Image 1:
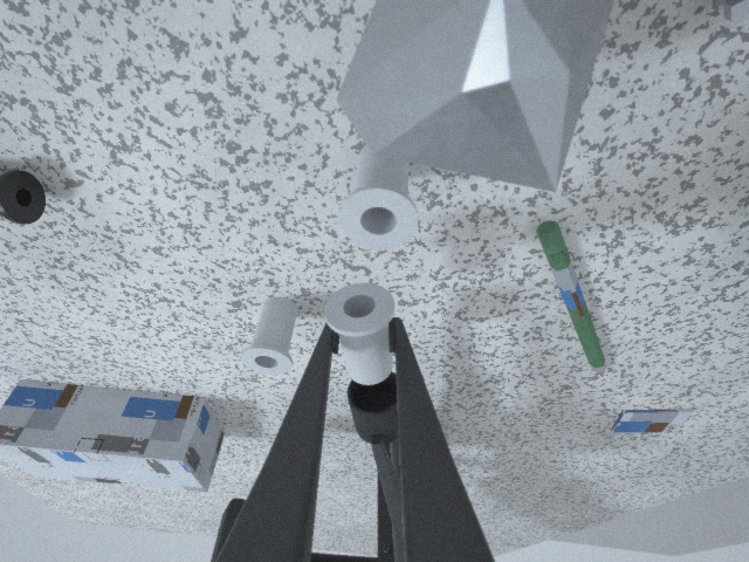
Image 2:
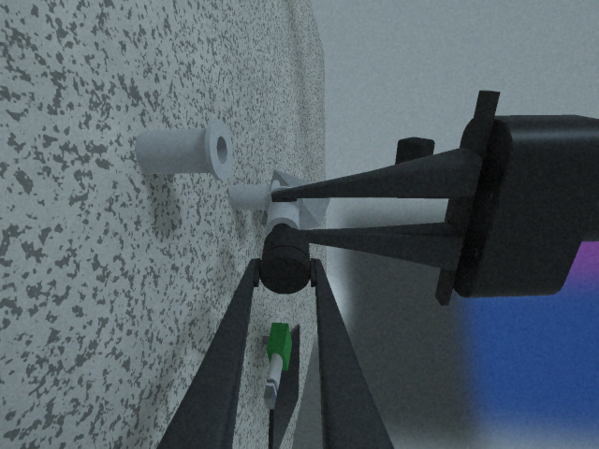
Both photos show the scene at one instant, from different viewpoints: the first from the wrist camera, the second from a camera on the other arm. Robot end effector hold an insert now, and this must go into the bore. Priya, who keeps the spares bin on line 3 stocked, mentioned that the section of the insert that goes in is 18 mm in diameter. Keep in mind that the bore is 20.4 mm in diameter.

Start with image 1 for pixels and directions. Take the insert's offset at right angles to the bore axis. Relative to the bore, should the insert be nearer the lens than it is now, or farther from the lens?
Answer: Nearer
